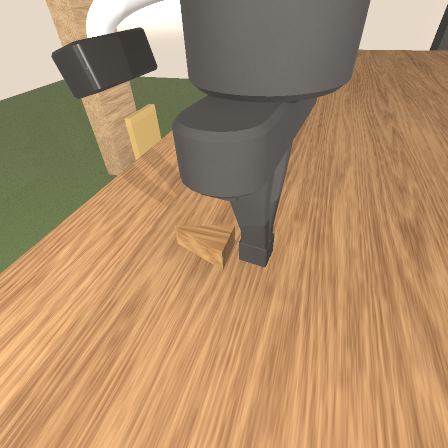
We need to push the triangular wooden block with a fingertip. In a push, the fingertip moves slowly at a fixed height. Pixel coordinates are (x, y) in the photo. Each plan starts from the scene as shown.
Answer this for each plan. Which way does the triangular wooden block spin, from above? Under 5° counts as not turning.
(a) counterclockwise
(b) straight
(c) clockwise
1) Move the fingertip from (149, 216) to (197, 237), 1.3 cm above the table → a
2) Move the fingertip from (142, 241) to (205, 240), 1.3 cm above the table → c
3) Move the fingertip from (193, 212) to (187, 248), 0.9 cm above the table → a
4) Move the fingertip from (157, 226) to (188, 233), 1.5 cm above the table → b
